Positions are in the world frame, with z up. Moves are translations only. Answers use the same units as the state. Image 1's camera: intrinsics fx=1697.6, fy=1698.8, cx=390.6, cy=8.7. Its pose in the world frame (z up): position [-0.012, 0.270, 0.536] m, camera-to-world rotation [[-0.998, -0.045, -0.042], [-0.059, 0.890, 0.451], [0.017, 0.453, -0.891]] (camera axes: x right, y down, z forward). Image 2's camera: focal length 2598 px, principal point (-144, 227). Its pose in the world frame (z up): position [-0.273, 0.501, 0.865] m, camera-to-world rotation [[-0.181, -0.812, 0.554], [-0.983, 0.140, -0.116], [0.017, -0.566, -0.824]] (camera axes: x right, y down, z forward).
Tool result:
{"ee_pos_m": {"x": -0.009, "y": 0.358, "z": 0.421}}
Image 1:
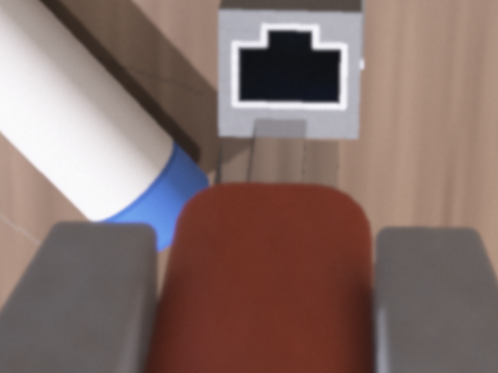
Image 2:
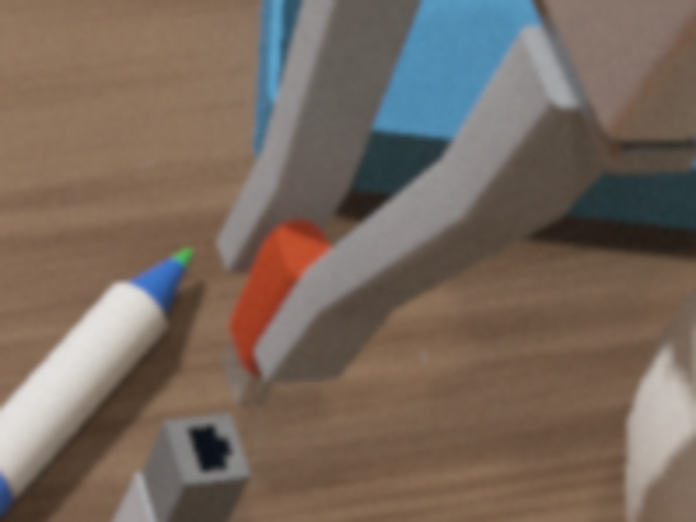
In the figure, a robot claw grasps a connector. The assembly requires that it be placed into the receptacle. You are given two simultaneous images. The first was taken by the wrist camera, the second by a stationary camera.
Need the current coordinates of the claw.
{"x": -0.009, "y": 0.358, "z": 0.421}

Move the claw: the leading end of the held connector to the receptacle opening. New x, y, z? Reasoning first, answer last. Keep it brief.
Now at {"x": -0.009, "y": 0.358, "z": 0.421}
Move by {"x": 0.000, "y": 0.004, "z": -0.027}
x: -0.009 + 0.000 = -0.009
y: 0.358 + 0.004 = 0.362
z: 0.421 - 0.027 = 0.394
Final answer: {"x": -0.009, "y": 0.362, "z": 0.394}
